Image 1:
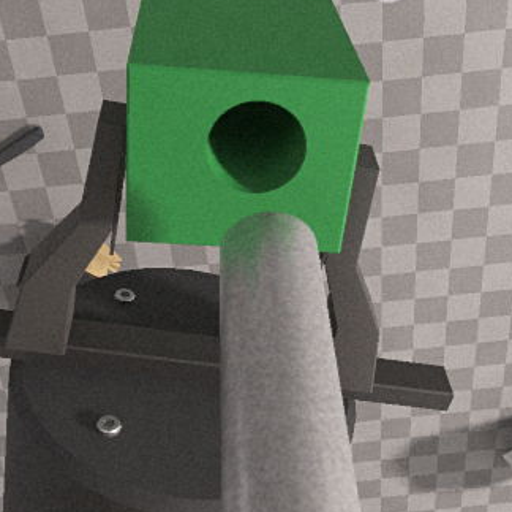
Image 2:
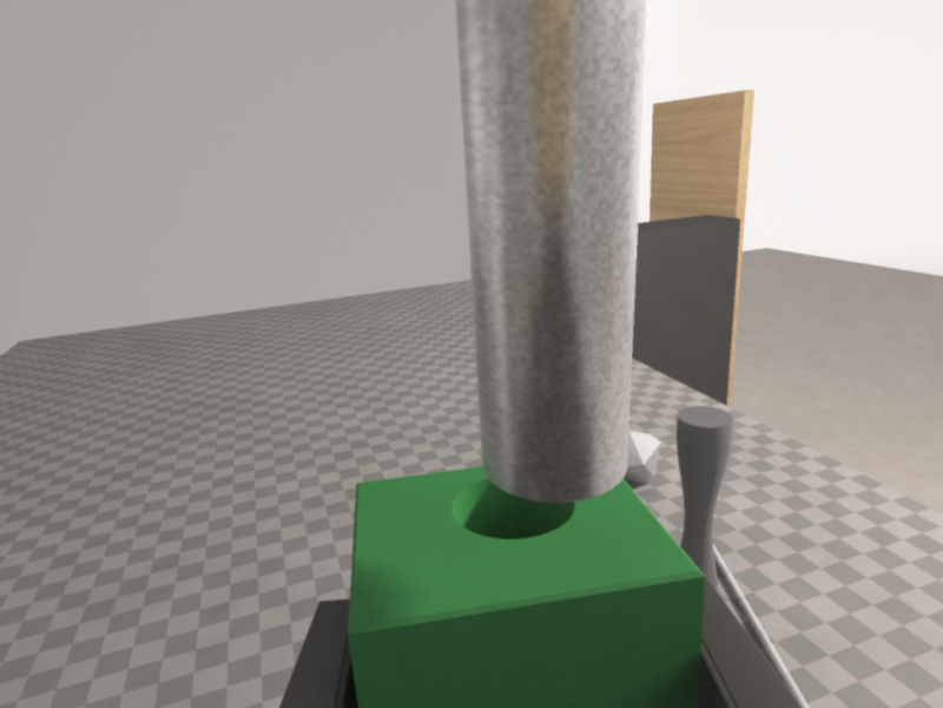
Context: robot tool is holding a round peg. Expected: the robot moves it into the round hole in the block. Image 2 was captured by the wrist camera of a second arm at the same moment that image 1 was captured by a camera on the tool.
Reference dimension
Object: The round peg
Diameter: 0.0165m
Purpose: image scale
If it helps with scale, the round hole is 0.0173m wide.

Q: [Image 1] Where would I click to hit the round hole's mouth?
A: [256, 148]
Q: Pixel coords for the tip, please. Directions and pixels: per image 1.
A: [268, 252]
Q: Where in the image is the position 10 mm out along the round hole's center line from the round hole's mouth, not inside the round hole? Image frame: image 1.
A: [260, 174]
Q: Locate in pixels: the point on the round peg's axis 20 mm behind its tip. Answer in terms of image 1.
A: [275, 333]
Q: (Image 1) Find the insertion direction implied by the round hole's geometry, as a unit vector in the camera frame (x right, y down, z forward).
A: [-0.05, -0.56, 0.83]
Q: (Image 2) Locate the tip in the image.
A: [553, 459]
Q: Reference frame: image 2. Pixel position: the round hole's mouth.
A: [512, 503]
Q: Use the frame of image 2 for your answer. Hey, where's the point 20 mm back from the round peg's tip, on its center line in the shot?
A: [552, 292]
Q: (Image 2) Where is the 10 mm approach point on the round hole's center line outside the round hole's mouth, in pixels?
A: [509, 438]
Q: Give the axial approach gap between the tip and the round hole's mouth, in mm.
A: 12.6
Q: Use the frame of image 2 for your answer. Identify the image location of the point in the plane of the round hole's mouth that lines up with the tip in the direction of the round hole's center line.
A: [556, 554]
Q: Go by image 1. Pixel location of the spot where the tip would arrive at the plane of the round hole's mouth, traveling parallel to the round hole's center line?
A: [263, 215]
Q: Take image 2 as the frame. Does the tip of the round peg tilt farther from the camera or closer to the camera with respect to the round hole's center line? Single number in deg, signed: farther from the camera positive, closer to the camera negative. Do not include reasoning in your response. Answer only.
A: 5.3
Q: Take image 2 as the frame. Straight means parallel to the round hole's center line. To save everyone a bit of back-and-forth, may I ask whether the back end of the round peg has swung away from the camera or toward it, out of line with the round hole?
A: Toward
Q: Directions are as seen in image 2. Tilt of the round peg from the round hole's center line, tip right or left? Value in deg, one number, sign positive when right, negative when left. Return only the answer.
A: -1.0
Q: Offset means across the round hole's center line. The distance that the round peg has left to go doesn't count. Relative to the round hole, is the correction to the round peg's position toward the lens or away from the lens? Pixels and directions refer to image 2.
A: Away from the lens
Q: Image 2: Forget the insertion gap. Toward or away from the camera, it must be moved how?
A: Away from the camera
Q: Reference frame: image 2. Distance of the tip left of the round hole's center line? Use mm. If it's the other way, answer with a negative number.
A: -5.4
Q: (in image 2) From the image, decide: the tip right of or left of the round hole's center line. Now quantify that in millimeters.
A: 5.4 mm right
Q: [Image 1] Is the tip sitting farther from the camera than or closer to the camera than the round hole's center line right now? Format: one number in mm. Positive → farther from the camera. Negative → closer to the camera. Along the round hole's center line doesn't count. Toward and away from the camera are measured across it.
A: 13.1
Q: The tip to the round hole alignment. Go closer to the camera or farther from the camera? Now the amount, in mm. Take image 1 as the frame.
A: 13.1 mm closer
